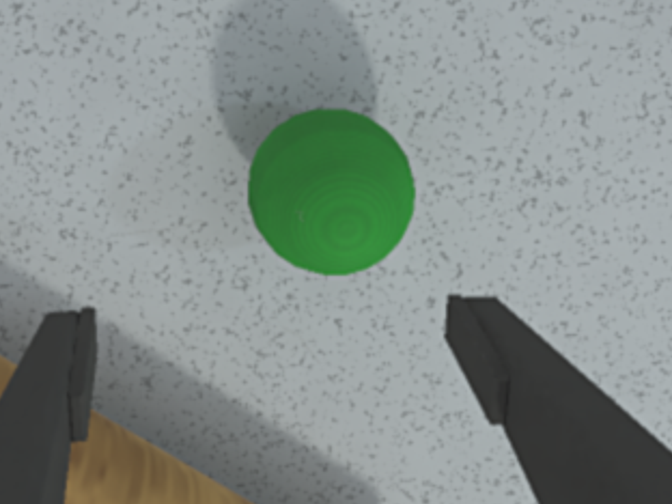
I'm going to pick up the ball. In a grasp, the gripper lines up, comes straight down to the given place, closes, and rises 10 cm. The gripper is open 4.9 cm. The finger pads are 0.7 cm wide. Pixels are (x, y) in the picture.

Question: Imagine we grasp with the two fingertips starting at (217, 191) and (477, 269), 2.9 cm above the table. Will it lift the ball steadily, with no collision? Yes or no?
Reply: No
